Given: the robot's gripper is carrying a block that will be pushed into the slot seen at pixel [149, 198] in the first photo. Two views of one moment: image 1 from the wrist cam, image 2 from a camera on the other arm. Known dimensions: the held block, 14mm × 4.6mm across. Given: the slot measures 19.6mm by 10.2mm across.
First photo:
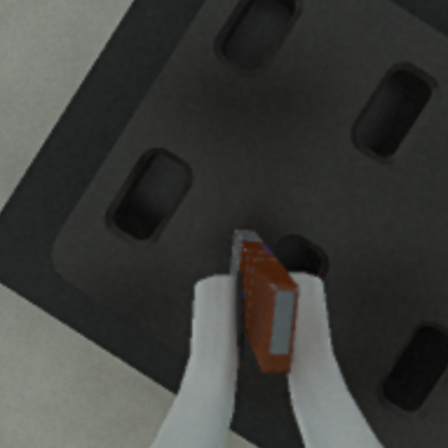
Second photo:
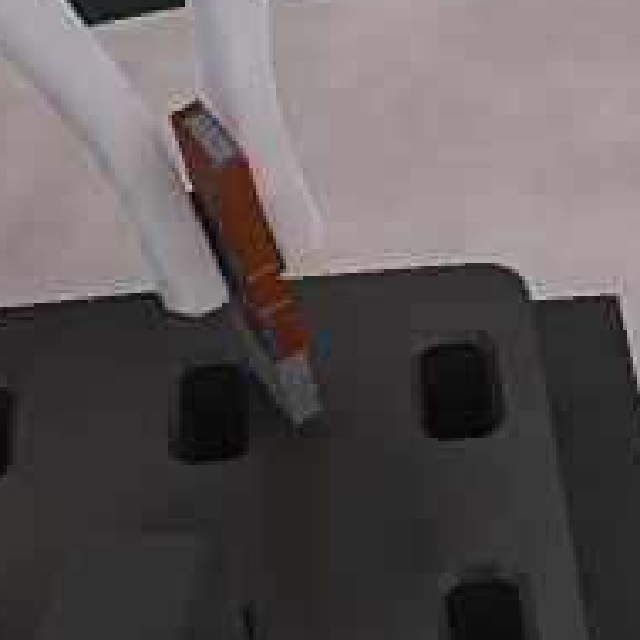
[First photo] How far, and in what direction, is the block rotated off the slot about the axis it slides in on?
26.4 degrees counterclockwise

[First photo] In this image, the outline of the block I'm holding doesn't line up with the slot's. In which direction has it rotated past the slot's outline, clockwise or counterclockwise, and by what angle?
Counterclockwise, 26.4°.

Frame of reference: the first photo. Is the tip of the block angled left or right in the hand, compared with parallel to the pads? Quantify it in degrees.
Left, 7.8 degrees

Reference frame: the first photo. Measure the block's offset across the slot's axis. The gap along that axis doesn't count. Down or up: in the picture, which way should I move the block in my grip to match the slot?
up

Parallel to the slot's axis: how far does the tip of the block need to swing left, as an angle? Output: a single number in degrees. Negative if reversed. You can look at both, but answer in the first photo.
-7.6

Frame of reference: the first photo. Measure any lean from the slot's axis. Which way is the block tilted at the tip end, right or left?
Left

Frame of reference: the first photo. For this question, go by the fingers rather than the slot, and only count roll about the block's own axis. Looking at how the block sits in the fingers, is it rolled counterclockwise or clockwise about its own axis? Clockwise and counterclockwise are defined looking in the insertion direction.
Clockwise
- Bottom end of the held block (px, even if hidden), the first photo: (240, 260)
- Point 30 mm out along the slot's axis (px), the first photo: (127, 219)
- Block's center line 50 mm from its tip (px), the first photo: (279, 326)
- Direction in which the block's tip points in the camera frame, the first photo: [-0.12, -0.02, 0.99]
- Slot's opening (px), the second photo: (456, 382)
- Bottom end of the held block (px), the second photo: (287, 390)
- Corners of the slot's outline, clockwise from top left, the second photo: (416, 338), (483, 333), (497, 428), (426, 434)
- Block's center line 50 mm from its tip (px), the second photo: (209, 143)
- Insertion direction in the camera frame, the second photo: [-0.07, 0.61, 0.79]
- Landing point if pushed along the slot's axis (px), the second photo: (287, 394)
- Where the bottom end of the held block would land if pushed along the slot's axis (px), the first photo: (240, 260)

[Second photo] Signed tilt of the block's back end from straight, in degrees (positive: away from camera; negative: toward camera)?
-4.2°

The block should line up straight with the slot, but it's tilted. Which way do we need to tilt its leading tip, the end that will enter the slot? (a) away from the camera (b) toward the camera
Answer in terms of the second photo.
b
